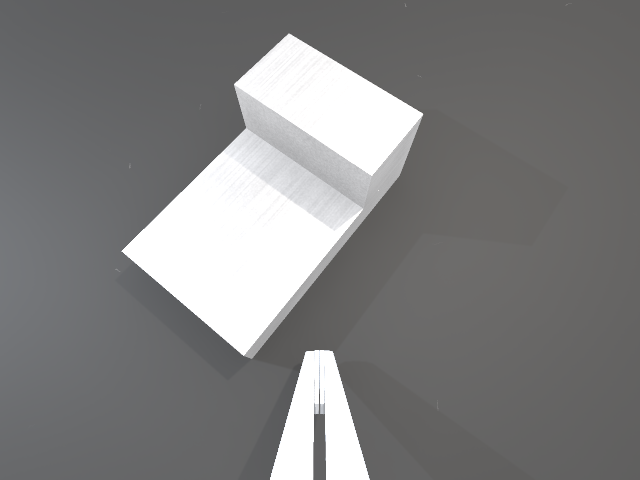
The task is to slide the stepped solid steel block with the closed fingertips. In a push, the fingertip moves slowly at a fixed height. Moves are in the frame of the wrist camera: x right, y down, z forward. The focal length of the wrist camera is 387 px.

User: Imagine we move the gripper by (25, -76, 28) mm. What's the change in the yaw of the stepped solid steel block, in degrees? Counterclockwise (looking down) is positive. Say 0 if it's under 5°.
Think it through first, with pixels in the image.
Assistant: The push goes from (319, 355) to (378, 157).
In the image, it goes mostly up.
The center of mass is at (289, 183). Projected to the push's height, it's at (291, 191).
The push's line passes right of the center of mass.
Pushing up, right of the center of mass, turns it counterclockwise.
Answer: 12
